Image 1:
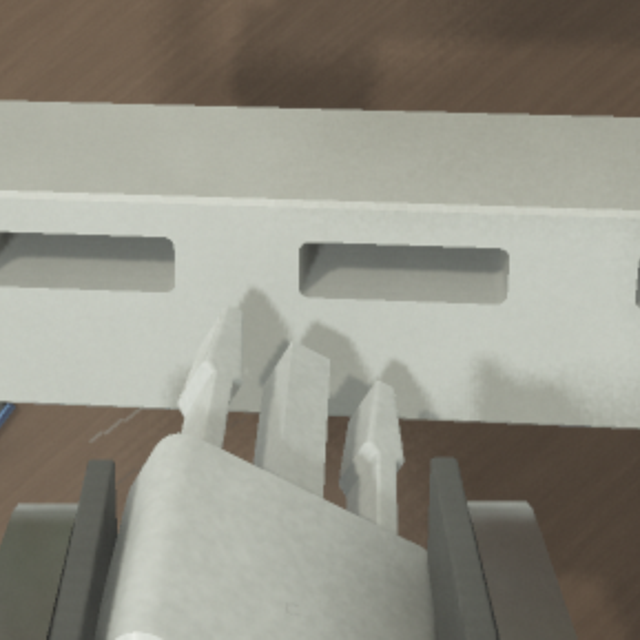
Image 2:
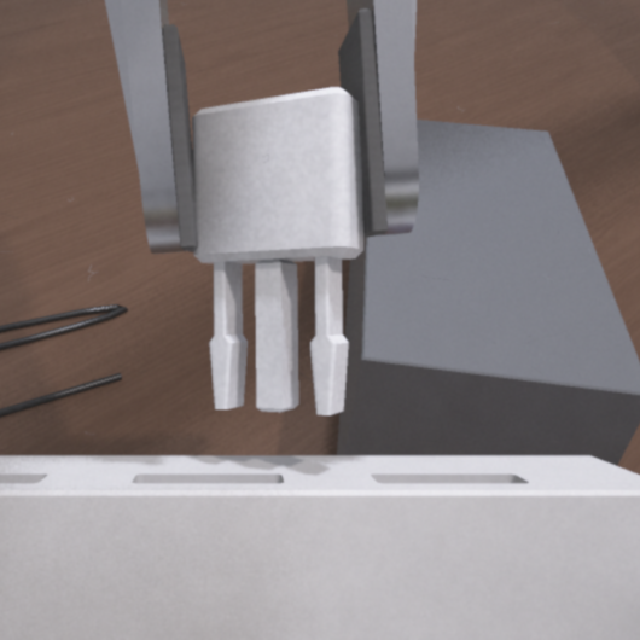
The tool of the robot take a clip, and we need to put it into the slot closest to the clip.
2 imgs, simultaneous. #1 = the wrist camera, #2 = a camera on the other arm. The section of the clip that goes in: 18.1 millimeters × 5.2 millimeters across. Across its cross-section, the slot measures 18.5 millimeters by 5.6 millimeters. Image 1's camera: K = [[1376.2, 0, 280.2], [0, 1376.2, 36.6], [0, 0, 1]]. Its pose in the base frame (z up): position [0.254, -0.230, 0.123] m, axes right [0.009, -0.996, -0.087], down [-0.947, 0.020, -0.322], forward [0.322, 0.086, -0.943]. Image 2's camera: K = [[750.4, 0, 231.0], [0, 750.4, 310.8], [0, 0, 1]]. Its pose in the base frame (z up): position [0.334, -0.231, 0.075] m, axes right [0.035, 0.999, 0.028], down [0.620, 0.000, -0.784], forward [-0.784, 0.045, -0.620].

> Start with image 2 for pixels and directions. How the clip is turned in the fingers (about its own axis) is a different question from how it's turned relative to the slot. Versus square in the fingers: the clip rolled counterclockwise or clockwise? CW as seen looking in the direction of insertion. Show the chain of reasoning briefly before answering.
Across its tip, its midline runs from (223, 406) to (337, 412)
Square in the fingers, that would run from (215, 410) to (340, 409)
So it's rolled about 28° clockwise
=> Clockwise

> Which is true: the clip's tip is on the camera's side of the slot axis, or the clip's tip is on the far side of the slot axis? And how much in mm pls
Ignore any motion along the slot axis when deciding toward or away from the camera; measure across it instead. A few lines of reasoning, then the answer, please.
Image 2: tip at (278, 409), slot at (208, 478)
Image 1: tip at (296, 369), slot at (403, 273)
Let g be the gap along the axis, d the offset away from image 2's camera, and s the offset to the right in image 2
s ≈ 8.8 mm
In image 2 it looks 8.7 mm out along the axis: 0.98 g + 0.21 d - 0.01 s = 8.7
In image 1 it looks 8.0 mm out along the axis: 0.5 g + 0.87 d - 0.05 s = 8.0
Solving: g = 7.9 mm, d = 5.2 mm
=> 5.2 mm to the far side

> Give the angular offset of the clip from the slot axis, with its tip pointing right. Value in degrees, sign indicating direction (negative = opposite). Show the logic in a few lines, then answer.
Tip at (278, 409)
30 mm back along its center line: (275, 180)
If it were straight, that would be at (278, 180)
The difference has a component of 2.6 px left
At about 7.65 px/mm, that's 2.6 / 7.65 = 0.3 mm
Its tail end leans asin(0.3 / 30) = 1° that way, so its tip points right
=> 1

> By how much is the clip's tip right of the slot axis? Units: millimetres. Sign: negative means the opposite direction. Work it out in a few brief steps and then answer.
Tip at (278, 409), slot at (208, 478)
Gap along the axis ≈ 7.9 mm
Pushed straight in, it lands at (278, 470)
Its miss has a component of 69.6 px right
Scale that way ≈ 7.87 px/mm
Offset = 69.6 / 7.87 = 8.8 mm
=> 8.8

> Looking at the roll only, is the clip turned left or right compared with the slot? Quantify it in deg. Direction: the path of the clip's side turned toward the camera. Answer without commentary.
28 degrees left

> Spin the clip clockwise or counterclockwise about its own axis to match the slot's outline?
Counterclockwise
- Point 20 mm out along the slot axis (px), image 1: (405, 407)
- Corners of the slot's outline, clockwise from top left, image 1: (299, 241), (510, 248), (506, 305), (298, 297)
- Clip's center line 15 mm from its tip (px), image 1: (286, 483)
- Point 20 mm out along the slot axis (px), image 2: (208, 316)
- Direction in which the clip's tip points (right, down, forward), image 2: [0.01, 1.00, -0.01]
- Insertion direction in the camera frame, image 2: [0.00, 1.00, -0.01]
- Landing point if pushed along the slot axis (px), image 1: (302, 319)

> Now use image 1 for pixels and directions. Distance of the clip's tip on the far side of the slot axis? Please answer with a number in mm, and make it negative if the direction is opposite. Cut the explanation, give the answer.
5.4

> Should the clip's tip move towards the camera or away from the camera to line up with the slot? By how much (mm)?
5.4 mm towards
